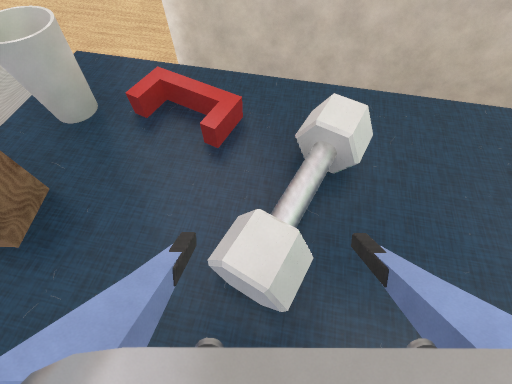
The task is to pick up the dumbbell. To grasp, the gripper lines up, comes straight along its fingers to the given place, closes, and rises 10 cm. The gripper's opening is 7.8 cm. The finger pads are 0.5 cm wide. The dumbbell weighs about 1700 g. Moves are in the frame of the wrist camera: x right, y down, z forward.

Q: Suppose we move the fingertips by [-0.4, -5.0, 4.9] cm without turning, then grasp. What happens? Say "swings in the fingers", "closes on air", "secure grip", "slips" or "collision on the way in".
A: closes on air
